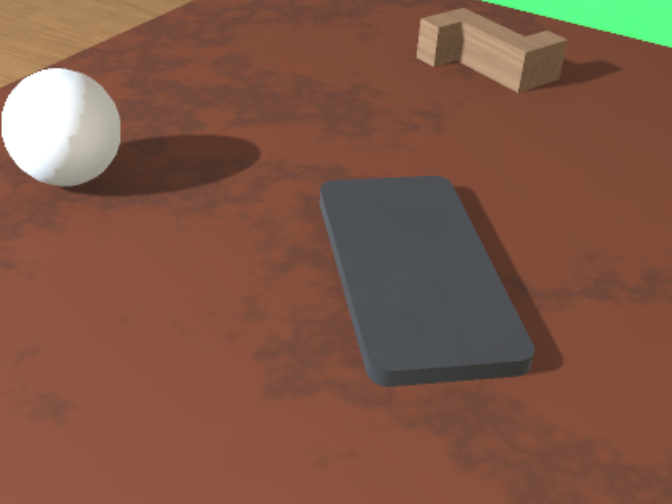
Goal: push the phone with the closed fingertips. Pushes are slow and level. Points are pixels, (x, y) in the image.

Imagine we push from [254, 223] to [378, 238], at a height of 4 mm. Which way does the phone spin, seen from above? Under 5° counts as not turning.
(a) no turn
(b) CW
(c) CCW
b
